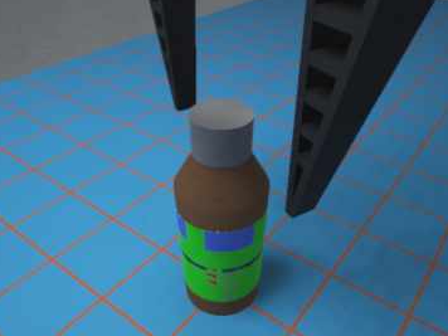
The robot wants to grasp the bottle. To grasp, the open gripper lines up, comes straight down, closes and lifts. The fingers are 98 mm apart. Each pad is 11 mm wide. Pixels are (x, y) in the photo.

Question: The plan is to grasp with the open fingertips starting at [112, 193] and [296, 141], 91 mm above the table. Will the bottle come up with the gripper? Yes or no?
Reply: Yes
